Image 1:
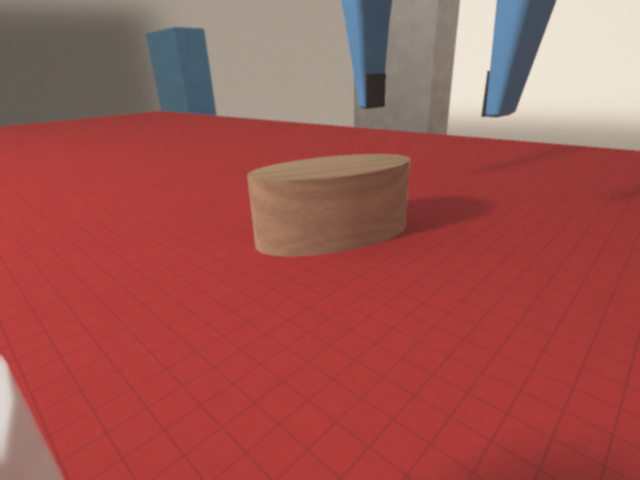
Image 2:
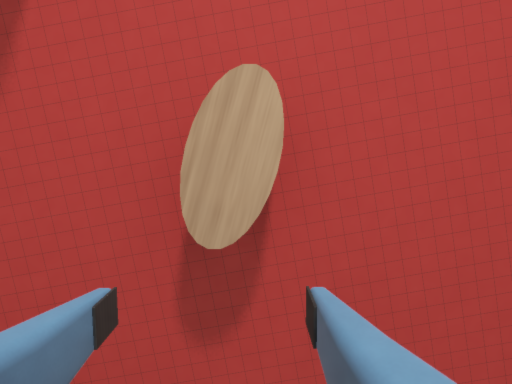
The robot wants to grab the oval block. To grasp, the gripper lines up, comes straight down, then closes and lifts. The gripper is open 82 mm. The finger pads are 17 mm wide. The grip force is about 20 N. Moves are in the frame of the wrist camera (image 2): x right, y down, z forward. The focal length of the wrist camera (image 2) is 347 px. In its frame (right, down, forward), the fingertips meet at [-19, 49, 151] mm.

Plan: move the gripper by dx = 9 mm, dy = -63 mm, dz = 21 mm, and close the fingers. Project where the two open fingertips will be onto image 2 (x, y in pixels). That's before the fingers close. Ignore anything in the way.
[152, 163] and [317, 163]

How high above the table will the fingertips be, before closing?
36 mm

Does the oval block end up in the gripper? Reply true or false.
true
